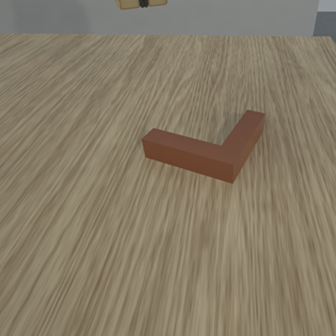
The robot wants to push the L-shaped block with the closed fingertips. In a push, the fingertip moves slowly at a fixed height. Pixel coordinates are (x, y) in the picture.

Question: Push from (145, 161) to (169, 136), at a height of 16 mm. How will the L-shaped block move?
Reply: It slides, and turns clockwise by about 25° (seen from above).
